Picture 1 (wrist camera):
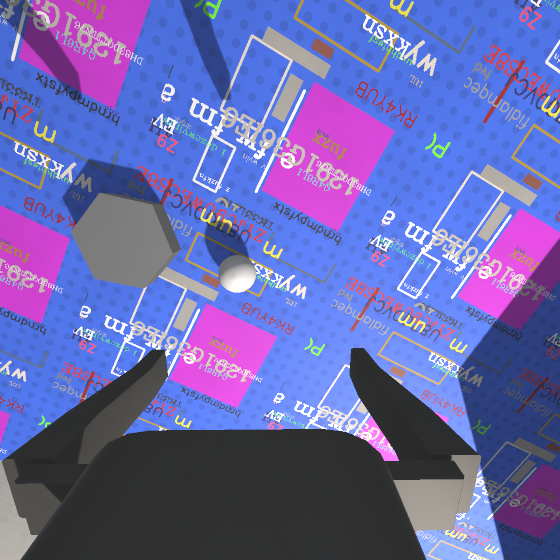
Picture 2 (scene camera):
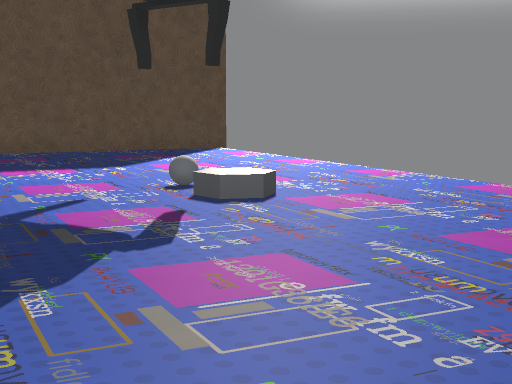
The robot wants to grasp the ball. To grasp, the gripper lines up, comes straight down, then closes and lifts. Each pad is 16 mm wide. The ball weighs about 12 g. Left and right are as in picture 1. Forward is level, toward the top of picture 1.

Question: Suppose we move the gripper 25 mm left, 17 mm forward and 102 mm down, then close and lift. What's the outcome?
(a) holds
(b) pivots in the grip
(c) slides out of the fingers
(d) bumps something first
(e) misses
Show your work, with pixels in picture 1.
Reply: Open fingertips: (178, 280) and (292, 280)
Their height above the table: 30 mm
Way in: clear.
The fingers overlap it by 4 mm from their tips.
They meet a corner or a slope.
That's too steep for friction to hold.
Answer: c
